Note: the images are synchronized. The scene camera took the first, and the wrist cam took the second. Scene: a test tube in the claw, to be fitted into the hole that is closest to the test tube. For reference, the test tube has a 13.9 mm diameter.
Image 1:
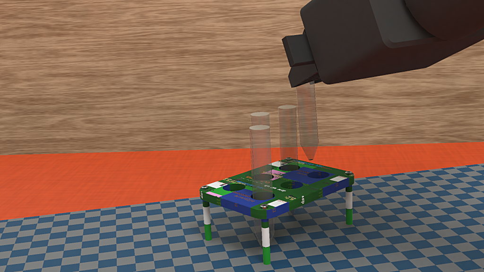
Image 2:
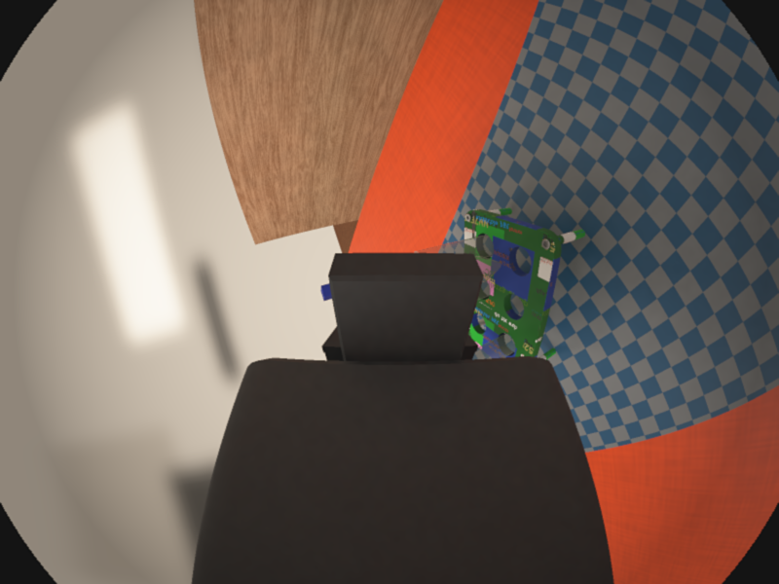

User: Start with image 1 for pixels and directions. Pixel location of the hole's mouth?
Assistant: (318, 174)
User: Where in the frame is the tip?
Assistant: (310, 159)
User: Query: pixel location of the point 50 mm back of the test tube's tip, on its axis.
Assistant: (305, 94)
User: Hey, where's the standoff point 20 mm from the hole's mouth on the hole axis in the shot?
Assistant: (317, 149)
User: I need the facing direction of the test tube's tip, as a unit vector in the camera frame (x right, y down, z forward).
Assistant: [0.09, 0.98, 0.18]
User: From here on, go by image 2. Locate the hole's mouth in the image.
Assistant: (519, 261)
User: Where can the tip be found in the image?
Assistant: (498, 264)
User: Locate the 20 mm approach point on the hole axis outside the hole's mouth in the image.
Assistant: (495, 269)
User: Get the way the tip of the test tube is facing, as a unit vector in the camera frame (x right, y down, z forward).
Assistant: [0.93, -0.22, 0.28]
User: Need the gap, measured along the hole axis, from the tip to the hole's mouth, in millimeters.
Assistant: 11.3 mm
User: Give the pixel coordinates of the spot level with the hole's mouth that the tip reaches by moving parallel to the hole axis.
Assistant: (512, 260)
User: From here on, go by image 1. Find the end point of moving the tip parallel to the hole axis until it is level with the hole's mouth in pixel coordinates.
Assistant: (311, 173)
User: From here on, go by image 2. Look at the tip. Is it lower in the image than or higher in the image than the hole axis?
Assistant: higher
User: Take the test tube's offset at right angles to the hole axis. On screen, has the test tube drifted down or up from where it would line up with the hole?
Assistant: Up
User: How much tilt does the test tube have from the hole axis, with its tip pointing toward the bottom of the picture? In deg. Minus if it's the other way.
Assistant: 3
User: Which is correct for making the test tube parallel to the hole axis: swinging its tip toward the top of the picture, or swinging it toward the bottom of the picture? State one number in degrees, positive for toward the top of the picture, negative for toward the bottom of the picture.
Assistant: 3
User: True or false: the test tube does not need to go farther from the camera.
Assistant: True
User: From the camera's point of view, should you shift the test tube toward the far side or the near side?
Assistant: The near side
